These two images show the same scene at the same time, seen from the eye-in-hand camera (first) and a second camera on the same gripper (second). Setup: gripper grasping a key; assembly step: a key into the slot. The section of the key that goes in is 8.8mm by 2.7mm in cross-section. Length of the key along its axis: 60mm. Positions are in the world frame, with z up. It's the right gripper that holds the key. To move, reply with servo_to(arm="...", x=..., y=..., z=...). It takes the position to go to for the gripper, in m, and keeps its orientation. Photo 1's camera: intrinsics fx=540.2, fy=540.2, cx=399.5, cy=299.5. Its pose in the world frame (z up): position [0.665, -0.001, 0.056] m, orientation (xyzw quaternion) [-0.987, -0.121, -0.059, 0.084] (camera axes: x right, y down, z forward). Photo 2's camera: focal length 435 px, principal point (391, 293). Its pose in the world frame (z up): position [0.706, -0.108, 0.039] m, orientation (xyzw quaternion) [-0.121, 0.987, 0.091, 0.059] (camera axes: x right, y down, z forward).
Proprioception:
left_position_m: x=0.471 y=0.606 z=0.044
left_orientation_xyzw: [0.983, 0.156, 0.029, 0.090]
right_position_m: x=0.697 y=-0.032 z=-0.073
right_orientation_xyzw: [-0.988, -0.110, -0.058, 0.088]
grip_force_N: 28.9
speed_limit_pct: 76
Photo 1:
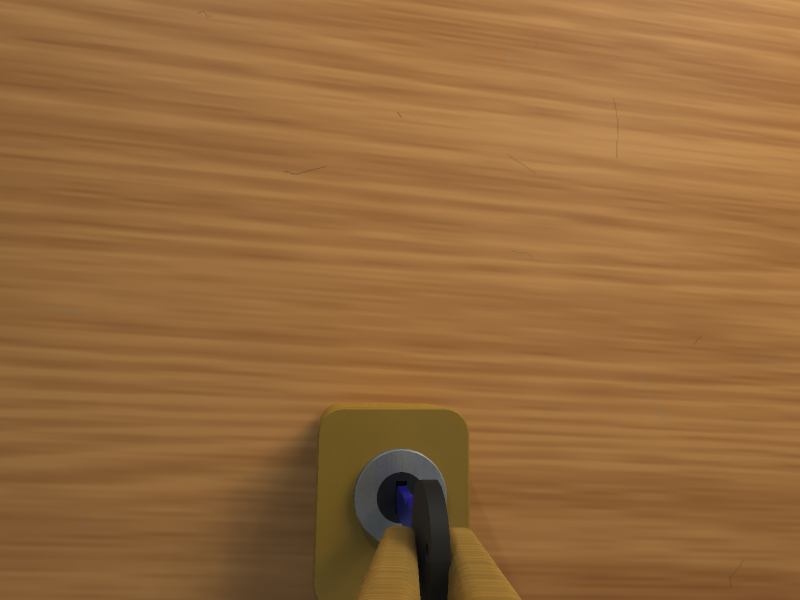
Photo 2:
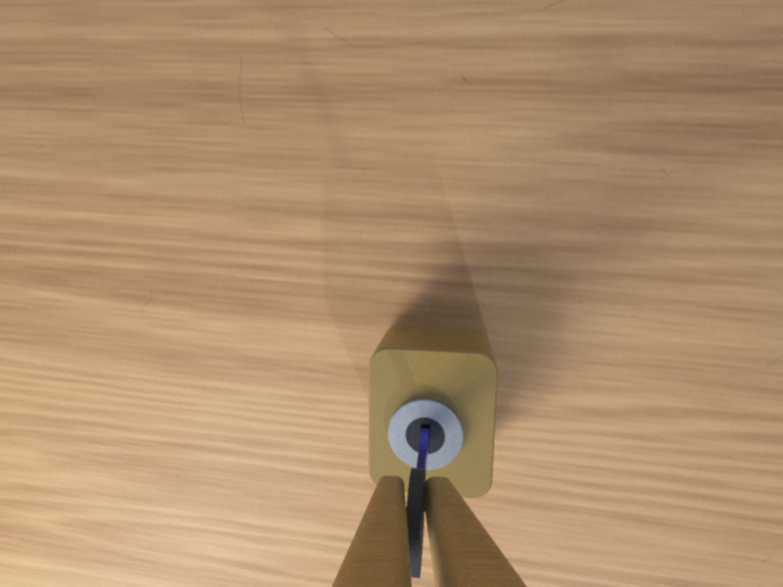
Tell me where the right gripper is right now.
x=0.697 y=-0.032 z=-0.073

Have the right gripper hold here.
servo_to(arm="right", x=0.697, y=-0.032, z=-0.073)

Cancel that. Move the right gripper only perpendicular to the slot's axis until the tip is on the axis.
servo_to(arm="right", x=0.697, y=-0.032, z=-0.073)
